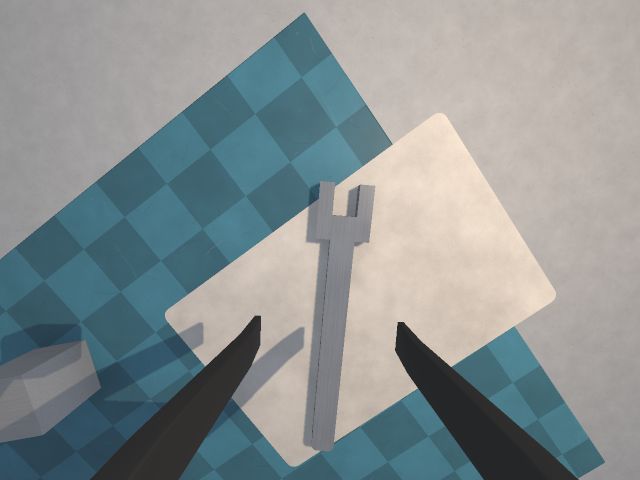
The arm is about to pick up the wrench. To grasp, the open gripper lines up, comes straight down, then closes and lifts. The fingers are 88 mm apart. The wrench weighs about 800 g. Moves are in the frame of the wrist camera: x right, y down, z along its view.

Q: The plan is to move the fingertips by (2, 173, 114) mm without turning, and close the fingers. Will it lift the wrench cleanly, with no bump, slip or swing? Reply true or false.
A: false

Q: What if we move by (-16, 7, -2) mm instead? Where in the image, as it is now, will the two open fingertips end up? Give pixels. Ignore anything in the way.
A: (234, 342) and (371, 348)

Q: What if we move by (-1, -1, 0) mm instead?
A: (259, 329) and (395, 334)

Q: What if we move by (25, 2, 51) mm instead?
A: (304, 310) and (406, 315)

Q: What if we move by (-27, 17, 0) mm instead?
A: (219, 356) and (354, 362)

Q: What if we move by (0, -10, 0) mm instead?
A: (260, 314) and (396, 320)

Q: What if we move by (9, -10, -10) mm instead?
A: (271, 319) and (415, 326)

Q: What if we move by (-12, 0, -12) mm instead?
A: (235, 337) and (382, 343)

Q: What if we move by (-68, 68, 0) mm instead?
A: (156, 435) and (292, 440)
